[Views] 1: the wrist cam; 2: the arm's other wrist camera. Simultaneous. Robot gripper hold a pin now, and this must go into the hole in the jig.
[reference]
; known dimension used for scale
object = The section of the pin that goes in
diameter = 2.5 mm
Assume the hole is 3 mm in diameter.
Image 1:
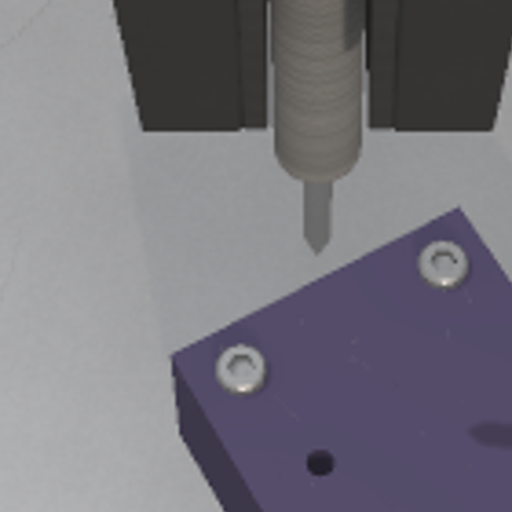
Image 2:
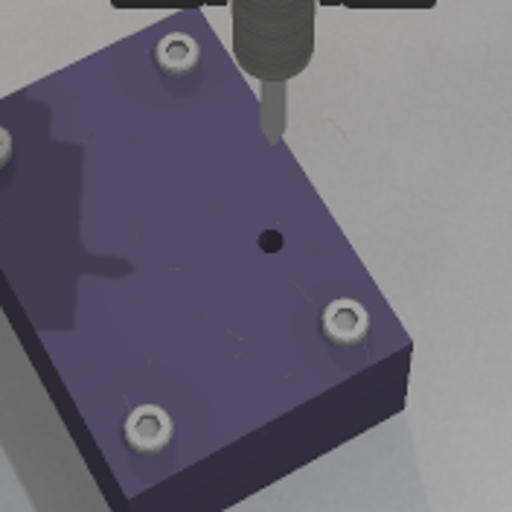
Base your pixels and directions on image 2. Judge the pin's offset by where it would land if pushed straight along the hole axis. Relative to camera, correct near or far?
Far

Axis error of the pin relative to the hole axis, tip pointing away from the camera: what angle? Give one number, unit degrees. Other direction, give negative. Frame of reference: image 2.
0
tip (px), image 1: (317, 253)
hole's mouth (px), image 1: (320, 462)
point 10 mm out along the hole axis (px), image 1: (320, 423)
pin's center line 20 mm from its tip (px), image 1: (317, 145)
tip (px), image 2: (273, 144)
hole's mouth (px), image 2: (270, 241)
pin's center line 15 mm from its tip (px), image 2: (273, 71)
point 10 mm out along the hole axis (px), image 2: (270, 203)
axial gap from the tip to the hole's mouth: 35.4 mm
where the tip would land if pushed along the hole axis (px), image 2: (273, 287)
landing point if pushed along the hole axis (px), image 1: (317, 411)

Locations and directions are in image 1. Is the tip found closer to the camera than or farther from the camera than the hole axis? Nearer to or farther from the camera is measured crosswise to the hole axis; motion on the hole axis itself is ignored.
farther
